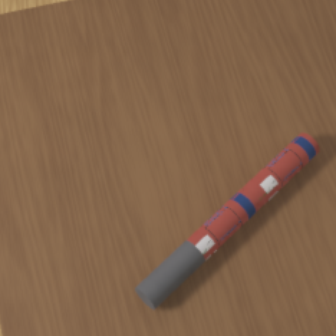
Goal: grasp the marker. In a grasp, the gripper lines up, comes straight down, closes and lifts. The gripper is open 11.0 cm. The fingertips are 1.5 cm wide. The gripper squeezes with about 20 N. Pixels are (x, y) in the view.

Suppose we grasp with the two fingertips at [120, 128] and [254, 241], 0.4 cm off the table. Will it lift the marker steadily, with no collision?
Yes.
